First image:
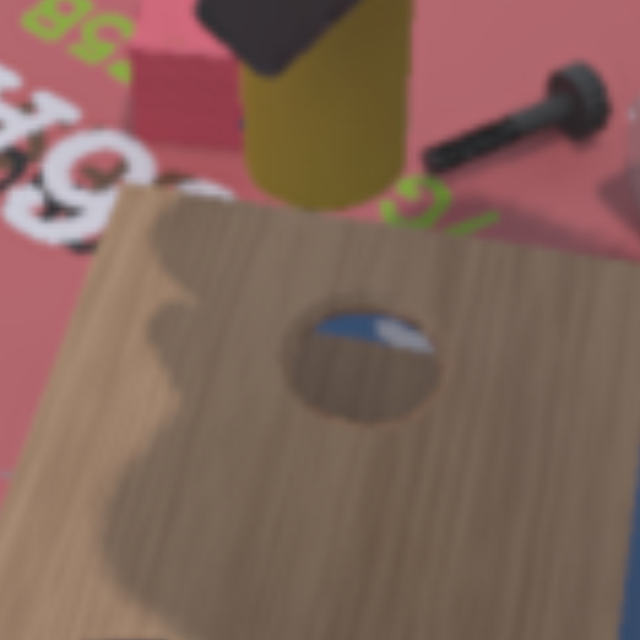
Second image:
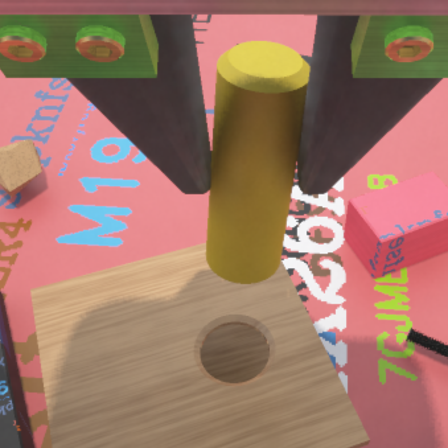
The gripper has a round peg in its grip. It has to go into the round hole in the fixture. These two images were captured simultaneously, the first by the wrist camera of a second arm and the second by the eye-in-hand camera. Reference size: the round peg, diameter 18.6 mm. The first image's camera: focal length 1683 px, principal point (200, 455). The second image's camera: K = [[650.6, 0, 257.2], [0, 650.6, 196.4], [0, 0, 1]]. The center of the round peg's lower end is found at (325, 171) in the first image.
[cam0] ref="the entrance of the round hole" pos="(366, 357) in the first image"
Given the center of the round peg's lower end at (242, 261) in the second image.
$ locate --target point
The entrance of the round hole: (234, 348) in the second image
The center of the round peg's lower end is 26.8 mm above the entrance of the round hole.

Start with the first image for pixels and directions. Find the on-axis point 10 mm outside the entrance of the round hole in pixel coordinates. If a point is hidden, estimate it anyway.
(371, 307)
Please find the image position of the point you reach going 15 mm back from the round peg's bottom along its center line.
(325, 63)
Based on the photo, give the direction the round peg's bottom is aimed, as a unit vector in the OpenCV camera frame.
[0.05, 0.66, 0.75]
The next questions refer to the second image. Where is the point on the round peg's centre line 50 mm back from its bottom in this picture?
(262, 87)
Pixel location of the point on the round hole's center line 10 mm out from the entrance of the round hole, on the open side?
(233, 328)
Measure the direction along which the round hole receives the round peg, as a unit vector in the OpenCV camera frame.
[0.00, 0.70, 0.71]
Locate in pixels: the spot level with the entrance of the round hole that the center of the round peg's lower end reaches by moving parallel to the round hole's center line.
(243, 321)
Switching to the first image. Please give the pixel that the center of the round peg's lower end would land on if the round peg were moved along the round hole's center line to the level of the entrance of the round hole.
(318, 317)
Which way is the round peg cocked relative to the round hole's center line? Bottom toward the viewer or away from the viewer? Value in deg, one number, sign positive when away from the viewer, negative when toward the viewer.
-7
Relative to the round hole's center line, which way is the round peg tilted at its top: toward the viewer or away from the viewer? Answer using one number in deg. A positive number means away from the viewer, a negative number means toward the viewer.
+7
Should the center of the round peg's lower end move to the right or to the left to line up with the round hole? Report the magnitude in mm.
right, 6.5 mm
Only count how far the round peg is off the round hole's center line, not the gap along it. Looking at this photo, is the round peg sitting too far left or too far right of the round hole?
It's sitting too far left.
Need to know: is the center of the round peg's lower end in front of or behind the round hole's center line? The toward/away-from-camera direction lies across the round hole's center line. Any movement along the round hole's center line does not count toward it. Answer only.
behind
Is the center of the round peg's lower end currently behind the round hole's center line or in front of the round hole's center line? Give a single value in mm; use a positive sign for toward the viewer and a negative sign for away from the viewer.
-6.1
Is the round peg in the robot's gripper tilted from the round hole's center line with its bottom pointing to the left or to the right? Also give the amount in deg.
right, 2°
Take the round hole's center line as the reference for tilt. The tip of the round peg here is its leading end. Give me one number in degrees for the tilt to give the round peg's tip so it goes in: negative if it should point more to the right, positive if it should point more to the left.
+2°
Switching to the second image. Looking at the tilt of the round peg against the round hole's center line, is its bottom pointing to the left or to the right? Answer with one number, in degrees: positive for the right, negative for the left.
-5
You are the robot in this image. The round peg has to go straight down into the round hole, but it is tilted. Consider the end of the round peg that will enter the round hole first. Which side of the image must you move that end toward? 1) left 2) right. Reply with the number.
2
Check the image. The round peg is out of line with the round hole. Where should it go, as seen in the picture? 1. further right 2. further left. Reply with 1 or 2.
2
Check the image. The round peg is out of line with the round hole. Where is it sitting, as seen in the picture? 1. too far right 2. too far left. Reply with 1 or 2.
1
